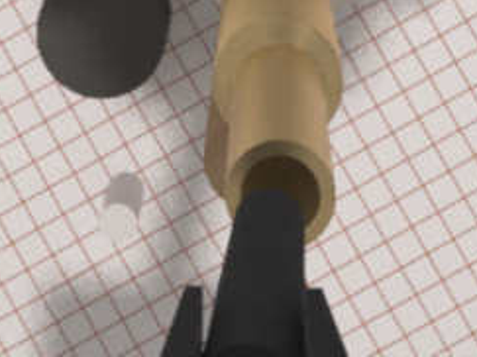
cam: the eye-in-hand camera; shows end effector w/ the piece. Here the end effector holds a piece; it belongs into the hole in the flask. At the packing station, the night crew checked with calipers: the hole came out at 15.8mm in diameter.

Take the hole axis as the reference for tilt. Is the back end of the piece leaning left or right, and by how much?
Left, 4°
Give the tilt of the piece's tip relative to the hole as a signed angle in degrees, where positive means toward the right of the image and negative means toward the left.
+4°
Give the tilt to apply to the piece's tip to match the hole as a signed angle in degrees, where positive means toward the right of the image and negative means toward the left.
-4°
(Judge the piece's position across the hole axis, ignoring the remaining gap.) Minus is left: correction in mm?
2.2 mm
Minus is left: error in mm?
-2.2 mm
